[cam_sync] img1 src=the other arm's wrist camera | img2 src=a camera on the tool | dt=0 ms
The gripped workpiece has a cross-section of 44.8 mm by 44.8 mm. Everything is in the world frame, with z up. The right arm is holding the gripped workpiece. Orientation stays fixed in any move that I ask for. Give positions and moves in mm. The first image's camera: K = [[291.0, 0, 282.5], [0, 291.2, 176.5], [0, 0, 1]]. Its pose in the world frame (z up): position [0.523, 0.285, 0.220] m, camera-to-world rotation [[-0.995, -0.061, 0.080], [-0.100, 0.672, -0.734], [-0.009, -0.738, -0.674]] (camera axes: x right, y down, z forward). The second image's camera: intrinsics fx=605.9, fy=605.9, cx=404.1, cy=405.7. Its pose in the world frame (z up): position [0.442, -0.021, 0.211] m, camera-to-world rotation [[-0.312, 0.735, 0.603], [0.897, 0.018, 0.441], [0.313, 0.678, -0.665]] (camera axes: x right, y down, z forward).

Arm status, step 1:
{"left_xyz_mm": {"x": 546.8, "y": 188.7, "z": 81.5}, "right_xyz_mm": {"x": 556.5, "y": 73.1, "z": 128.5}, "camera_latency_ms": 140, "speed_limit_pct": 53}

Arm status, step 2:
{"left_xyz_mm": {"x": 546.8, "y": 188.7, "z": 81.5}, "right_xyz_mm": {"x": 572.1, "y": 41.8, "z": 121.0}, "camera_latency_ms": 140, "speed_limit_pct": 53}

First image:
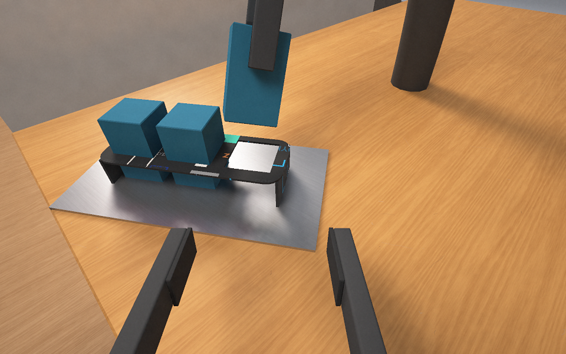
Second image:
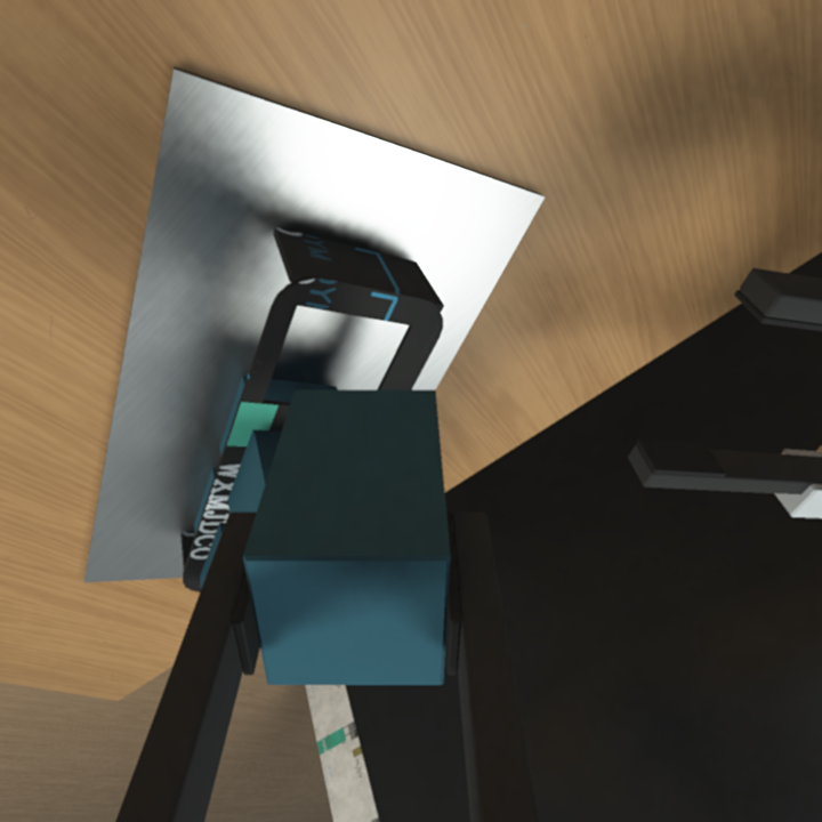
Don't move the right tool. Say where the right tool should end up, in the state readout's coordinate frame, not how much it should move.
{"x": 572.1, "y": 41.8, "z": 121.0}
